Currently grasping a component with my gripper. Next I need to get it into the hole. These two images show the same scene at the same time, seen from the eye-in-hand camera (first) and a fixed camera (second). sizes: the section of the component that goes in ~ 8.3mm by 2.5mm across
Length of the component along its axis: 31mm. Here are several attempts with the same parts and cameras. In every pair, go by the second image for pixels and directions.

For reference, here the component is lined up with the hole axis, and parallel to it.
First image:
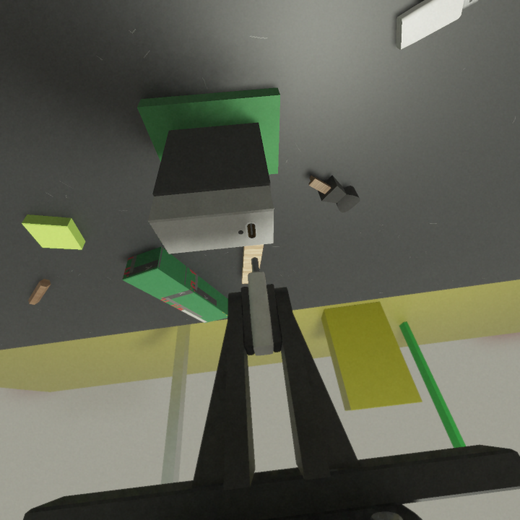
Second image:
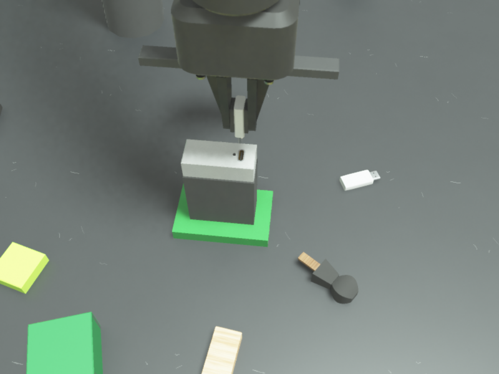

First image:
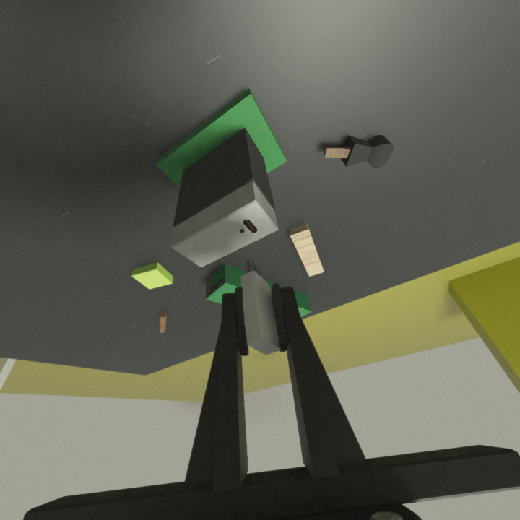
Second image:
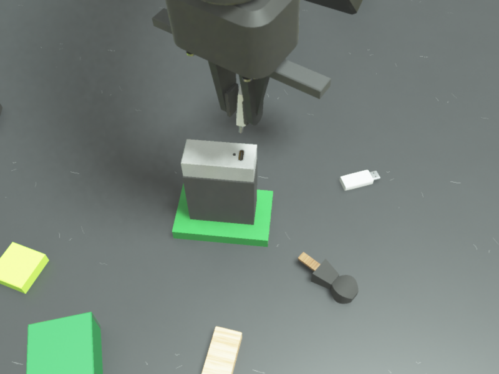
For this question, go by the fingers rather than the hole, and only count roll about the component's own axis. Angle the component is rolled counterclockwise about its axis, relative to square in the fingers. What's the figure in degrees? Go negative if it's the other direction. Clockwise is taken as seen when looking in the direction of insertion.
28

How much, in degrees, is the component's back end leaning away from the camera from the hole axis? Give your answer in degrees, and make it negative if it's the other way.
4

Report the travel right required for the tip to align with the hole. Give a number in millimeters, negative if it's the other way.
-0.5

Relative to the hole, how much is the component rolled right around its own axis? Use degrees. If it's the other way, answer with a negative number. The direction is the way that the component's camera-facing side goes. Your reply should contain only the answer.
0

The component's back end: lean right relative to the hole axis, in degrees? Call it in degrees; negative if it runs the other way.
4

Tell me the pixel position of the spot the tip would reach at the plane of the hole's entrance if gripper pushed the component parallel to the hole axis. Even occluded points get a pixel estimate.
x=241, y=153

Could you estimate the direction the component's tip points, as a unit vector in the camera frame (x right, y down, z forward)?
[-0.06, 0.64, 0.76]

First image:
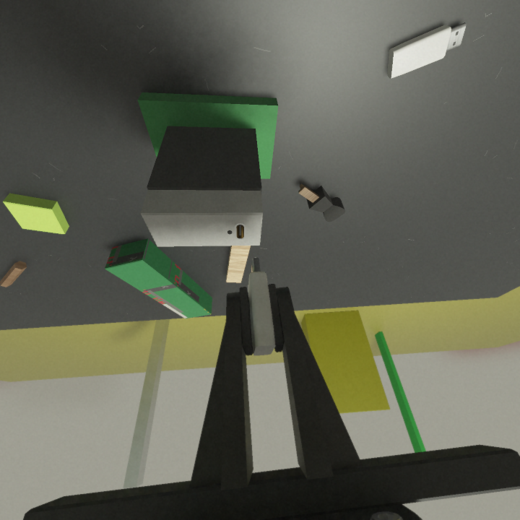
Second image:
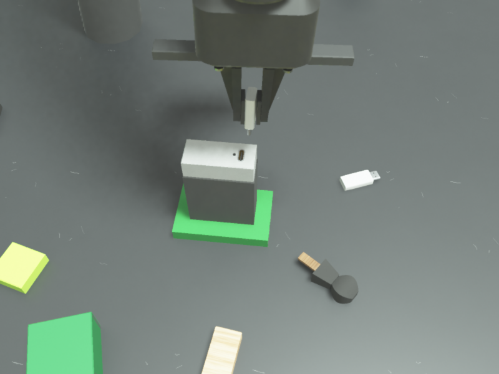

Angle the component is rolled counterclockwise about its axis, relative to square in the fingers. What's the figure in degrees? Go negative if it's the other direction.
-7

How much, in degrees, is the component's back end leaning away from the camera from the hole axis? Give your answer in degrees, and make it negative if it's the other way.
0

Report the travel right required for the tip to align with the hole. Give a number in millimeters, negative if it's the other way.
-5.6

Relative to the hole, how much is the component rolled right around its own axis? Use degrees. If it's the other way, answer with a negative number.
-2

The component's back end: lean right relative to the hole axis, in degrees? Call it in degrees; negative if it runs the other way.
2

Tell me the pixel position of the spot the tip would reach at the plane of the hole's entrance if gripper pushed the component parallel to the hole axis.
x=249, y=150

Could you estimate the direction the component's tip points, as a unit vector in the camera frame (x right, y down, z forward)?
[-0.03, 0.59, 0.81]

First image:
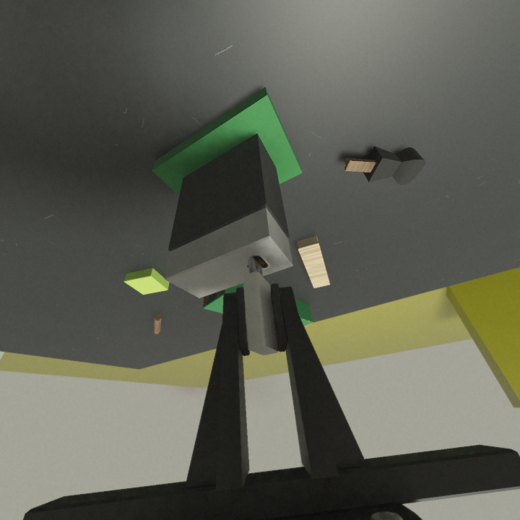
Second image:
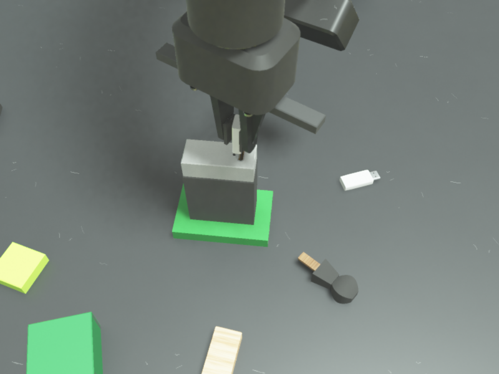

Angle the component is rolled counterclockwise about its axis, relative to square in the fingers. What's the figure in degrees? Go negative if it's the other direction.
23

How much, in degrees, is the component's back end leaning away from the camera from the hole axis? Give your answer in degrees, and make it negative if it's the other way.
-2

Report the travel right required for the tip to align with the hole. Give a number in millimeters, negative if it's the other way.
1.8

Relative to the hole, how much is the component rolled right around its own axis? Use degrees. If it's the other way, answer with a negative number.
-3

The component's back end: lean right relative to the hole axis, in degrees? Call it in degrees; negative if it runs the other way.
1

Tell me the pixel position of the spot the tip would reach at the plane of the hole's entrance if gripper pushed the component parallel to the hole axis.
x=238, y=154

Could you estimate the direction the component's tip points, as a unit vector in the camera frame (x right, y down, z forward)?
[-0.01, 0.57, 0.82]
